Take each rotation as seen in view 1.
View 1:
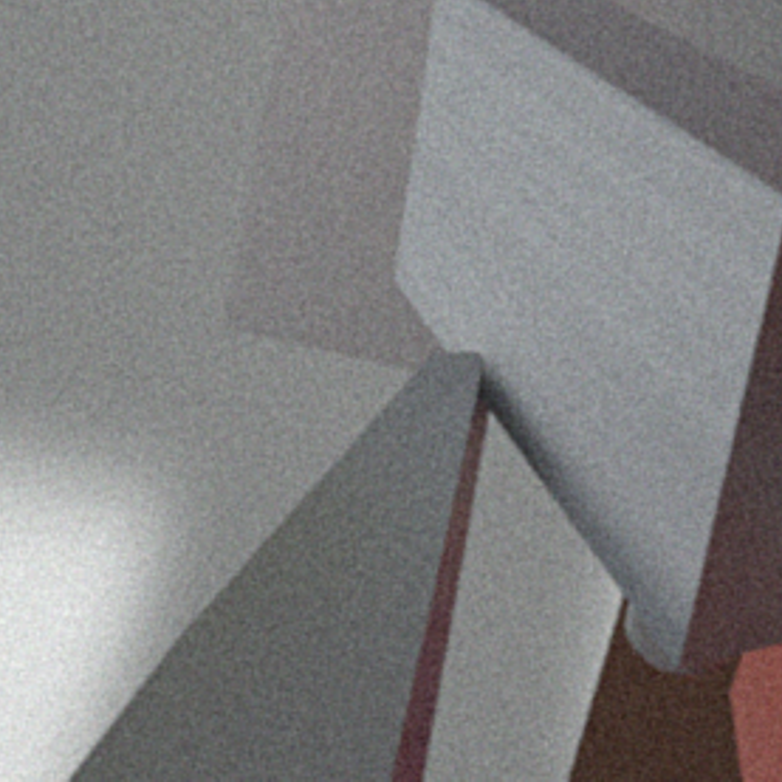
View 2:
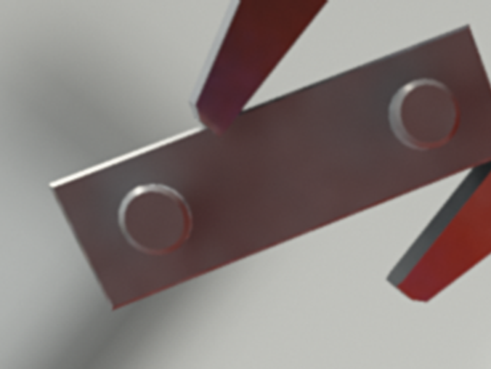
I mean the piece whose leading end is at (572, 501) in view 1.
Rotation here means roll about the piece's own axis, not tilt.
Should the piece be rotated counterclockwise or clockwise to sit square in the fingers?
clockwise
